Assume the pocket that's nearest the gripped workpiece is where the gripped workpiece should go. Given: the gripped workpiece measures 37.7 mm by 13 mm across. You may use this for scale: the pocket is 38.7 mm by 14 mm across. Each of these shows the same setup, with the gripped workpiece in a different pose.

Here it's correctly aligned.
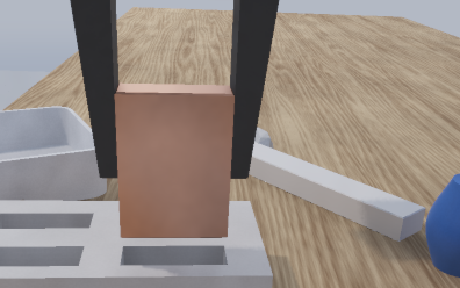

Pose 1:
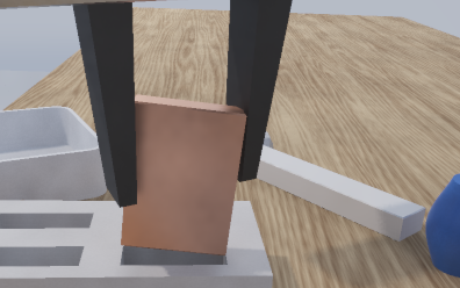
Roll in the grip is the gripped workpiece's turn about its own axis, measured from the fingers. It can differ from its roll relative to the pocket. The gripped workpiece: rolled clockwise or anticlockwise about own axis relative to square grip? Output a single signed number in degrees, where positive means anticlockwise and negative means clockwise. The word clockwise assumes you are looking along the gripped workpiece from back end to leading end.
-25

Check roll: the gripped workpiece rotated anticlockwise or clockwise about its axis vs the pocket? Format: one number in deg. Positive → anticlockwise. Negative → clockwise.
-2

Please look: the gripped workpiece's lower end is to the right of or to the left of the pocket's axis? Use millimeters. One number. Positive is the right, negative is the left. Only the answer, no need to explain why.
0.0

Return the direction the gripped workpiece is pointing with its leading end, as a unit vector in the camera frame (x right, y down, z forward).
[-0.13, 0.93, 0.34]

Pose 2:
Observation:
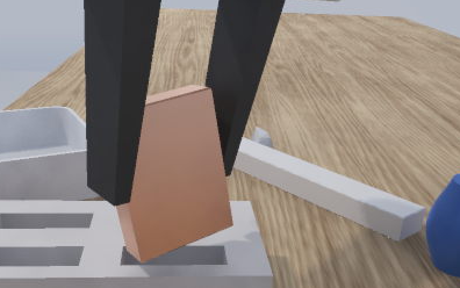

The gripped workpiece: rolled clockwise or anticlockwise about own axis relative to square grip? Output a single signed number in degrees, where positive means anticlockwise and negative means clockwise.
-16

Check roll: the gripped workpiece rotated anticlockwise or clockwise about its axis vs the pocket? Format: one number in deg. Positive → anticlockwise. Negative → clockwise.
27

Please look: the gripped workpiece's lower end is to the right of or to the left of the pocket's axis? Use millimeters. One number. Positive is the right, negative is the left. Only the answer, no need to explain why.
2.5

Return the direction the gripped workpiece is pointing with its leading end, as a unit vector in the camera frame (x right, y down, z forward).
[0.16, 0.92, 0.37]
